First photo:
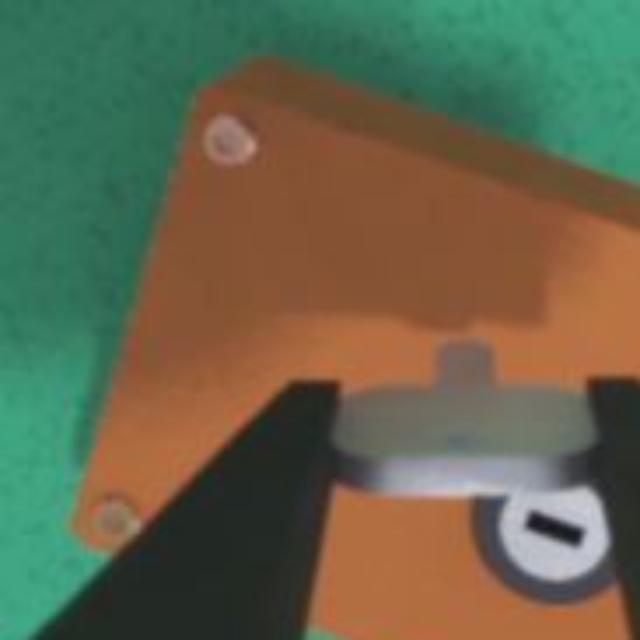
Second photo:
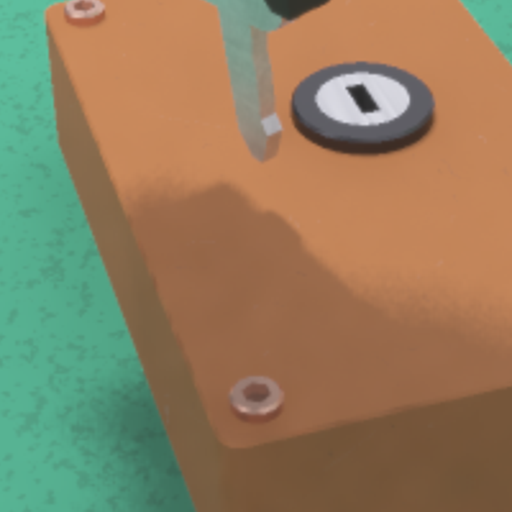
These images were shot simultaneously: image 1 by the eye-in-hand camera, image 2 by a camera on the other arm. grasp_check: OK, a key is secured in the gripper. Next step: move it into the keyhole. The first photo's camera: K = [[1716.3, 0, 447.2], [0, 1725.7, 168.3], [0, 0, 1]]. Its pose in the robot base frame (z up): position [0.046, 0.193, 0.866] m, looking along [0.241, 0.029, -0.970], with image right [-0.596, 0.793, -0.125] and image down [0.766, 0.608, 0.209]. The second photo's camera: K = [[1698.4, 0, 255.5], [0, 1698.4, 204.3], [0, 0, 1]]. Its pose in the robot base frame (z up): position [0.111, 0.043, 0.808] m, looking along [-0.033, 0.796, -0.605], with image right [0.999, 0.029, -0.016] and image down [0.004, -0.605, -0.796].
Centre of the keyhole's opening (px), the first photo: (554,528)
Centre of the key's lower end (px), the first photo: (463,348)
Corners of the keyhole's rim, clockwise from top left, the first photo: (530,508), (587,528), (579,549), (522,528)
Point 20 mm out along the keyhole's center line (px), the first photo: (542,608)
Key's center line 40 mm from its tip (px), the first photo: (464,463)
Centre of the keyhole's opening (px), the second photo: (362,98)
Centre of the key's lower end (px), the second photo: (265,156)
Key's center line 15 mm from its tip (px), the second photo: (247,49)
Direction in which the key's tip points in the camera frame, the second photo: [0.14, 0.82, 0.55]
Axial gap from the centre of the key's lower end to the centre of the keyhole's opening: 6.1 mm
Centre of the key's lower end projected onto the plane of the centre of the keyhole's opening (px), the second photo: (265,196)
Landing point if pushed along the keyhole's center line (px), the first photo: (469,332)
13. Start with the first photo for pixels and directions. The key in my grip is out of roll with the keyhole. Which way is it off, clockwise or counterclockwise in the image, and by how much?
Counterclockwise, by 19°.
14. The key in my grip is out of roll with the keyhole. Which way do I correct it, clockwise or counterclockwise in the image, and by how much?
Clockwise, by 19°.
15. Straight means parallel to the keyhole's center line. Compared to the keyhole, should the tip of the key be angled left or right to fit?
Right.
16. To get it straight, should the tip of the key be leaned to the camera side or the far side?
Lean it 5° to the camera side.
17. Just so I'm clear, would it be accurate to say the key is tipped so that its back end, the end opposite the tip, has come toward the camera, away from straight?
Yes
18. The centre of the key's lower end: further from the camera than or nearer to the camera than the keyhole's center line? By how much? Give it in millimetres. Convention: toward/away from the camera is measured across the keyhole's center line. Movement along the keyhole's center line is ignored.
Nearer, 20.4 mm
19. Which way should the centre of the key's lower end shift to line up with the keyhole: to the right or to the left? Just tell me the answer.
Right
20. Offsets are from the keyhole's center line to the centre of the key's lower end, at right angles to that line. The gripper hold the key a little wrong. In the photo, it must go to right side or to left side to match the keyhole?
Right side
